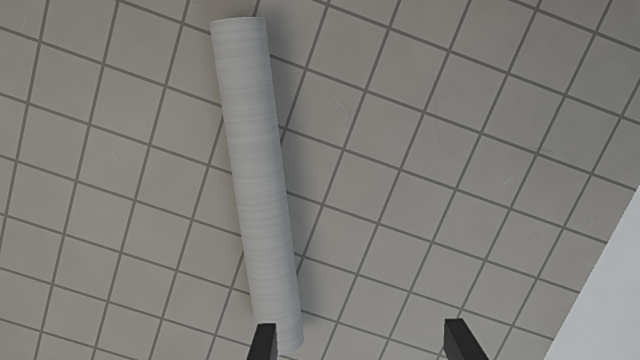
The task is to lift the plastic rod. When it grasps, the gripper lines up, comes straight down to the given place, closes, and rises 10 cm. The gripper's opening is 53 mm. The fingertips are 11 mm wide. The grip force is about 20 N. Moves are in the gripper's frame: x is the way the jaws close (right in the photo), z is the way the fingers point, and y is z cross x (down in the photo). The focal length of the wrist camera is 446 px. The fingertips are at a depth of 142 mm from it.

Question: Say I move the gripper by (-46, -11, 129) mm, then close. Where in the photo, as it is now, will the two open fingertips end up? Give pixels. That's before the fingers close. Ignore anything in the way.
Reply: (219, 197) and (308, 194)

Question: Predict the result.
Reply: It's held firmly, and lifts cleanly.
